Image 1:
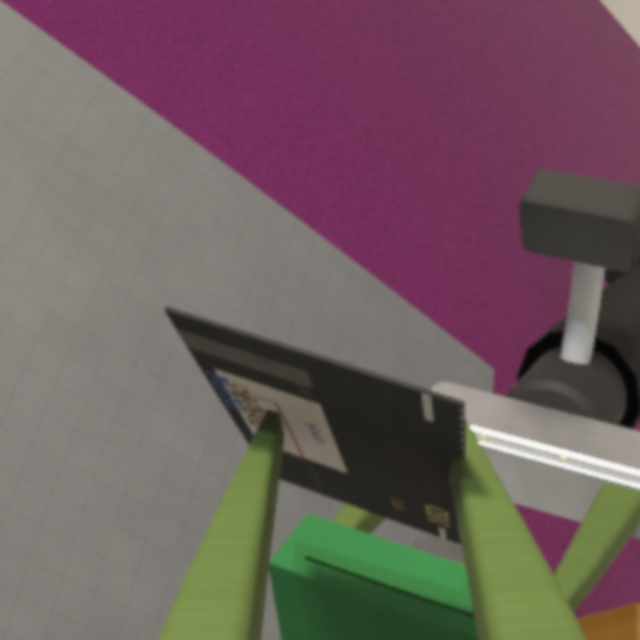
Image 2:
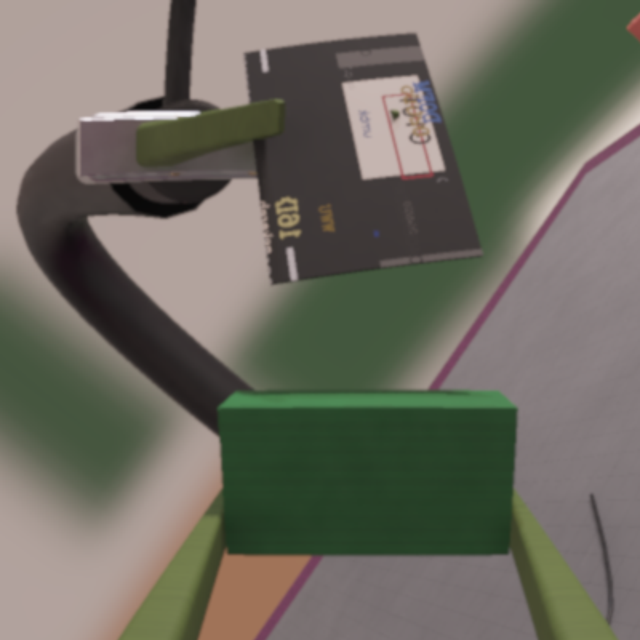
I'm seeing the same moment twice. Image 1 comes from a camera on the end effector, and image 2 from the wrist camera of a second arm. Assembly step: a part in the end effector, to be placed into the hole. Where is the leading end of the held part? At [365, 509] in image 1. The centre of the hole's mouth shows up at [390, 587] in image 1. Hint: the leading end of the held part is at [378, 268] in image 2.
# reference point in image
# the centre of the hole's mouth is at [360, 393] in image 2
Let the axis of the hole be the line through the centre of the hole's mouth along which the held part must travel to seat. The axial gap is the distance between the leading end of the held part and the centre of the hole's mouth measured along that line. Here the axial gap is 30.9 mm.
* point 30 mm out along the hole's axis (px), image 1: [387, 507]
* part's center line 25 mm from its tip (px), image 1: [352, 476]
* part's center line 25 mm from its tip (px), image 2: [361, 189]
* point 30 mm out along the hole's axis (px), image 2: [360, 272]
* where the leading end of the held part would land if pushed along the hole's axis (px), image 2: [377, 390]
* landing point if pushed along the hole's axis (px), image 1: [370, 591]
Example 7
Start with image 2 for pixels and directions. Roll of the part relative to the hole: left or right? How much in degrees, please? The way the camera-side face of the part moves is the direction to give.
3 degrees right
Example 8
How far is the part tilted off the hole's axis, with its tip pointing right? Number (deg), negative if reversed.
+9
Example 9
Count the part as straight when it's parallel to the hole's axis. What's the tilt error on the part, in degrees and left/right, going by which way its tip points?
9° right
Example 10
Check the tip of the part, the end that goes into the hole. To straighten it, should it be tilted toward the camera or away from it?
Away from it
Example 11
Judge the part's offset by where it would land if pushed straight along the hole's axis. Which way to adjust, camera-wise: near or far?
Near.
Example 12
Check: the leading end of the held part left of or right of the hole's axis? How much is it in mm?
4.3 mm right
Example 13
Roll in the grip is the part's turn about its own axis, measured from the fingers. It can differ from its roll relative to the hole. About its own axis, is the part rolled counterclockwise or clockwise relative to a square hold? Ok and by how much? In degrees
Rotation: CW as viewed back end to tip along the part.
24 degrees clockwise
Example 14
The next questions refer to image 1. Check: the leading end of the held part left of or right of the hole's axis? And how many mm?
5.6 mm left
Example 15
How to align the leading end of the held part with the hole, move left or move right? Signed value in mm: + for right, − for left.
+5.6
